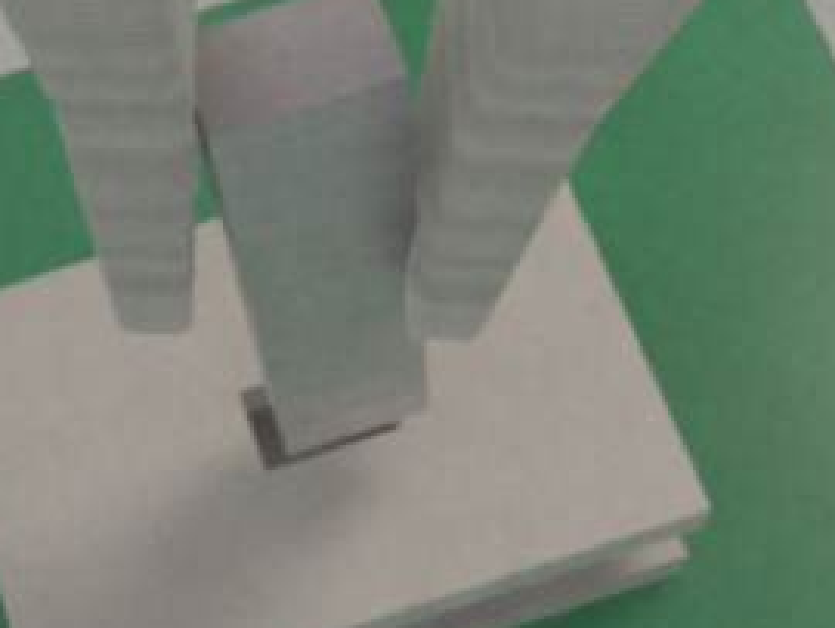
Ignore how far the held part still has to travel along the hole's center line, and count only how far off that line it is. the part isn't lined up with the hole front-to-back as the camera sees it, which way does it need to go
back, away from the camera
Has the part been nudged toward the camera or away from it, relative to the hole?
Toward it
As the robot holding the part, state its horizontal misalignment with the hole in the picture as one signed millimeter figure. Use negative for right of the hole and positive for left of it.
-1.8 mm
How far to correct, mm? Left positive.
1.8 mm
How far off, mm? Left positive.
-1.8 mm
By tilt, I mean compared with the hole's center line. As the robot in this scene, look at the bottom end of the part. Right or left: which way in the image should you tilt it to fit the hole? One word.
left
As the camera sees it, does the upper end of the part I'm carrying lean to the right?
No
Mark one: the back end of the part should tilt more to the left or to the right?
right
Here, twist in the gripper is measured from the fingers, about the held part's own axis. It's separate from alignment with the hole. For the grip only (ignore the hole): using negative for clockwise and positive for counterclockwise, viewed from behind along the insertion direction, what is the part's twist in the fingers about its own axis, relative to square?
16°
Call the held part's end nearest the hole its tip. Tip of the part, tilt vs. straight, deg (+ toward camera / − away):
3°
